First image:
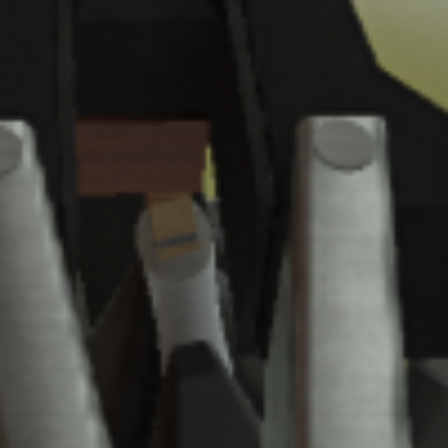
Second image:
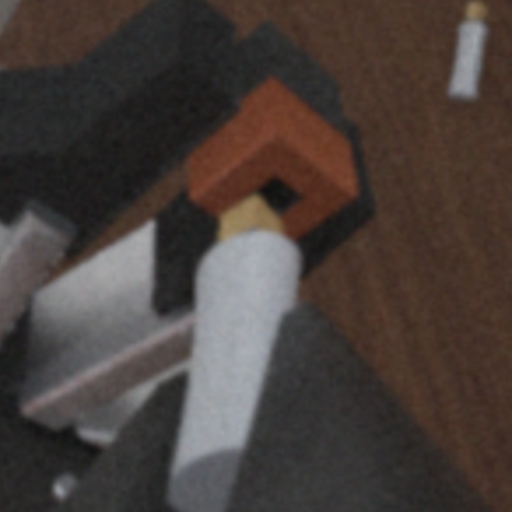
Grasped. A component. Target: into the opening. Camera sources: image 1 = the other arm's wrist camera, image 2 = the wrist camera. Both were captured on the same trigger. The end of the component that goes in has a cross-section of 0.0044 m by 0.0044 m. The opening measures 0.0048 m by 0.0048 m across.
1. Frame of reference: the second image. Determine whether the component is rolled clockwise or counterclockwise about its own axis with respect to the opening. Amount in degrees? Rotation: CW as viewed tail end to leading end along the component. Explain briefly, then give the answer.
Across its leading end, its midline runs from (235, 228) to (269, 207)
Matched to the opening, that would run from (237, 230) to (267, 205)
So it's rolled about 7° clockwise
So: 7° clockwise

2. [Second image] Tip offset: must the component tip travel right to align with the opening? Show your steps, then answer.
Leading end at (252, 218), opening at (274, 198)
Gap along the axis ≈ 6.5 mm
Pushed straight in, it lands at (250, 177)
Its miss has a component of 22.5 px left
Scale that way ≈ 9.25 px/mm
Offset = 22.5 / 9.25 = 2.4 mm
So: Yes

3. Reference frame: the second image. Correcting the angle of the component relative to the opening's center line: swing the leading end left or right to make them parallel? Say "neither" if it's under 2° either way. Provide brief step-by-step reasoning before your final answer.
Leading end at (252, 218)
30 mm back along its center line: (236, 433)
If it were straight, that would be at (266, 467)
The difference has a component of 26.4 px left
At about 12.5 px/mm, that's 26.4 / 12.5 = 2.1 mm
Its tail end leans asin(2.1 / 30) = 4° that way, so its leading end points right
So: Left

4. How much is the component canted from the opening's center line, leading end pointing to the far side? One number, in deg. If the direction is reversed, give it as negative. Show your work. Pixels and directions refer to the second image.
If it were straight, the component would be seen about 42° from end-on
It's seen about 34° from end-on
Its tail end leans 42 - 34 = 8° to the near side, so its leading end points to the far side
So: +8

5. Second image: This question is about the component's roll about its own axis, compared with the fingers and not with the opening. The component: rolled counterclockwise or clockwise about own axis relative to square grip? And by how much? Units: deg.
0°

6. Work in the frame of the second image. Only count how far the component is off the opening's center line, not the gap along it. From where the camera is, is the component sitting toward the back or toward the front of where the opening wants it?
front

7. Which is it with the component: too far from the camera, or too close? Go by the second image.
Too close to the camera, 3.2 mm.

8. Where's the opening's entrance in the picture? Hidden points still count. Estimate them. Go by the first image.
(129, 143)

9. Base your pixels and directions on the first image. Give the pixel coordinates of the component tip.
(165, 184)

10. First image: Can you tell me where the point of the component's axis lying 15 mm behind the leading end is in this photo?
(180, 271)

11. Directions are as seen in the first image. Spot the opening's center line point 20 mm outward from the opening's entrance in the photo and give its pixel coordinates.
(122, 273)

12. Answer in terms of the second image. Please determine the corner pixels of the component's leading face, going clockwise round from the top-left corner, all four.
(222, 214), (256, 192), (282, 222), (248, 242)

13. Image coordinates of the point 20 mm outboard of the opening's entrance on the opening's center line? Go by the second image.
(285, 337)

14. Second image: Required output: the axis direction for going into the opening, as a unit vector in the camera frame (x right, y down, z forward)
[-0.07, -0.76, 0.64]

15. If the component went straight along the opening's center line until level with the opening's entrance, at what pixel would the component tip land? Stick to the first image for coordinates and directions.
(169, 140)

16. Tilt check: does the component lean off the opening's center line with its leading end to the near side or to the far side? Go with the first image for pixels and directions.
Near side
